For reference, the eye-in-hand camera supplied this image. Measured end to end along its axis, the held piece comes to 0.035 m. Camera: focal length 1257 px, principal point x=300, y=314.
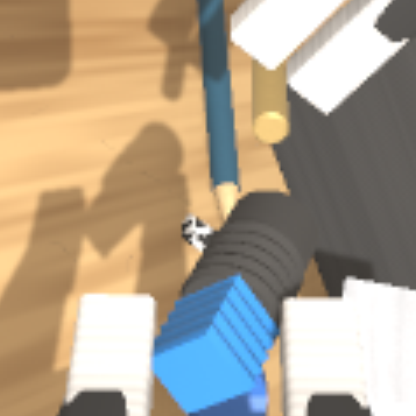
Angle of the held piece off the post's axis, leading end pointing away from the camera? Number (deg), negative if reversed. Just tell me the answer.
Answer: 5

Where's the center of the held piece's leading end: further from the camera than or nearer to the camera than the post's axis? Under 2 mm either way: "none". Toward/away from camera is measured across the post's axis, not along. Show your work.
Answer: Leading end at x=274, y=229, post at x=270, y=130
Gap along the axis ≈ 26.3 mm
Pushed straight on, it lands at x=270, y=130
Its miss has a component of 0.0 px nearer to the camera
Scale that way ≈ 5.3 px/mm
Offset = 0.0 / 5.3 = 0.0 mm
Answer: none

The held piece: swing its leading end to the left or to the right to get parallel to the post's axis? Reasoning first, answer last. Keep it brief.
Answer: Leading end at x=274, y=229
30 mm back along its center line: x=208, y=352
If it were straight, that would be at x=279, y=372
The difference has a component of 69.4 px to the left
At about 7.91 px/mm, that's 69.4 / 7.91 = 8.8 mm
Its back end leans asin(8.8 / 30) = 17° that way, so its leading end points to the right
Answer: left
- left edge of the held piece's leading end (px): x=229, y=223
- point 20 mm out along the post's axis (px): x=273, y=203
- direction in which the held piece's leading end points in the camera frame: [0.26, -0.57, 0.78]
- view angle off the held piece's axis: 36 degrees
